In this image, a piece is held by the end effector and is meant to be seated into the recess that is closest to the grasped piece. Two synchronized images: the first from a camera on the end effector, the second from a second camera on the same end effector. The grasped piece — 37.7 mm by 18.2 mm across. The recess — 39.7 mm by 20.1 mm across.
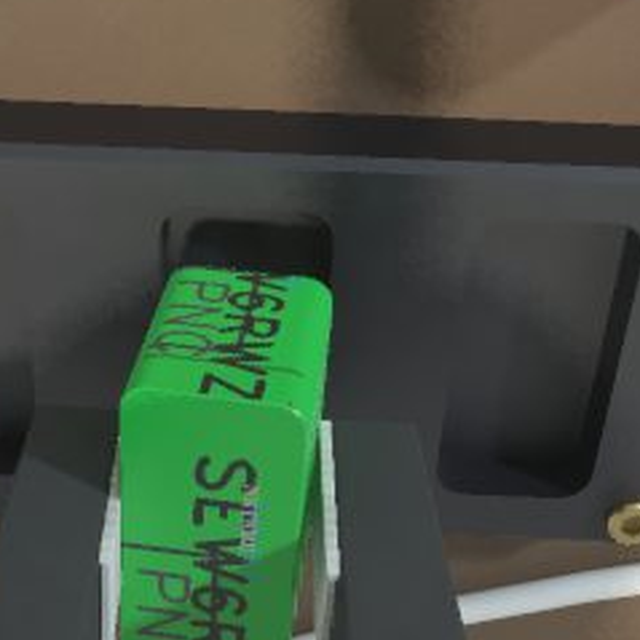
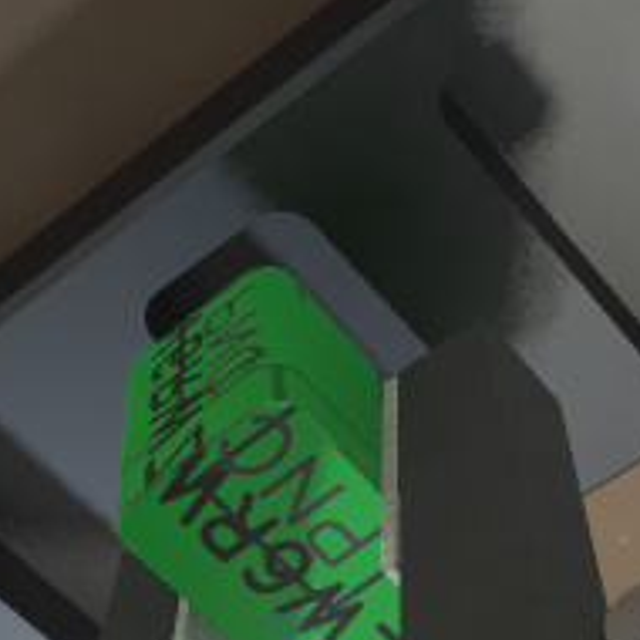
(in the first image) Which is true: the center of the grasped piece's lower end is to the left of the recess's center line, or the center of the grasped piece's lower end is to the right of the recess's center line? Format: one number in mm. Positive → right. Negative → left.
0
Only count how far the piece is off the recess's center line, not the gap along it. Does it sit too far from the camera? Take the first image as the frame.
Yes.
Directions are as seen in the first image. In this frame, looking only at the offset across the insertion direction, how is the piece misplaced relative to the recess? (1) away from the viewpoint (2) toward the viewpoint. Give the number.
1
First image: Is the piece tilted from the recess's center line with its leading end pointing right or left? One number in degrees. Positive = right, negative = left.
7
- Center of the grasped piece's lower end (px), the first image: [242, 413]
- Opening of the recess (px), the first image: [241, 356]
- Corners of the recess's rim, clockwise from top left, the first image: [159, 204], [336, 212], [313, 488], [159, 481]
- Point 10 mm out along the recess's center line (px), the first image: [239, 402]
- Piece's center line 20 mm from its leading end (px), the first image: [214, 521]
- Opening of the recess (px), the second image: [339, 394]
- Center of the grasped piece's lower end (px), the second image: [325, 451]
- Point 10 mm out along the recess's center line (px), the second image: [336, 453]
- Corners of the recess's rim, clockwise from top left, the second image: [127, 314], [286, 195], [540, 470], [385, 566]
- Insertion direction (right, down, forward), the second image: [0.03, -0.57, 0.82]
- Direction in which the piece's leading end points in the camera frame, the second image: [-0.07, -0.50, 0.86]
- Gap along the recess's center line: 11 mm
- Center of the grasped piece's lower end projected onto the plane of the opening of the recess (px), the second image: [328, 388]
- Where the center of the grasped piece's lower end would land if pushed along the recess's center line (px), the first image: [244, 364]
